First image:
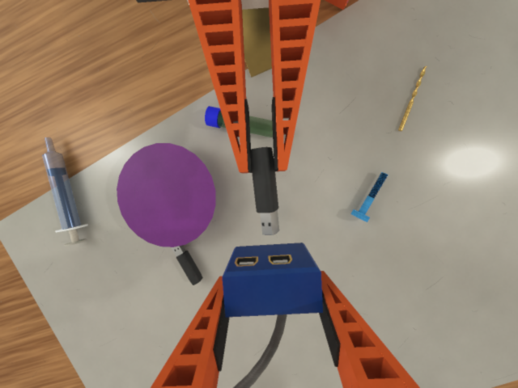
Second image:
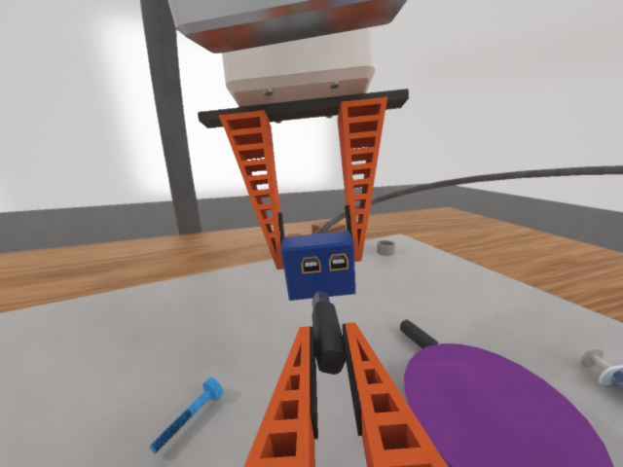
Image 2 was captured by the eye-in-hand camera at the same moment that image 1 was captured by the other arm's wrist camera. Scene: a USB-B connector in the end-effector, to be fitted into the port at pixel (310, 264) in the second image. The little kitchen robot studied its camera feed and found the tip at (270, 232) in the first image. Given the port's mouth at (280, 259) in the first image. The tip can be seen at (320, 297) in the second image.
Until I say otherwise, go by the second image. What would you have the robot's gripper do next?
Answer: Swing the USB-B connector's rear end 2.1 degrees left and 2.8 degrees farther from the camera, pivoting on its tip. Roll it 23.4 degrees counterclockwise, as seen from its rear end. Shift the USB-B connector 0.40 cm left and 1.60 cm closer to the camera. Then slide it straight in.
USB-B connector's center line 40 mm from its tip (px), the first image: (261, 155)
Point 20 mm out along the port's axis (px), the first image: (277, 215)
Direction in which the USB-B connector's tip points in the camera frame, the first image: [0.11, 0.99, 0.12]
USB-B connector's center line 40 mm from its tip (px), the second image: (330, 354)
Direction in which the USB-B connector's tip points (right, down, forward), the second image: [-0.06, -0.30, 0.95]
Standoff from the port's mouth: 0.79 cm
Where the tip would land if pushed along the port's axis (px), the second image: (320, 289)
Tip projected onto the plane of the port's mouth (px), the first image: (271, 247)
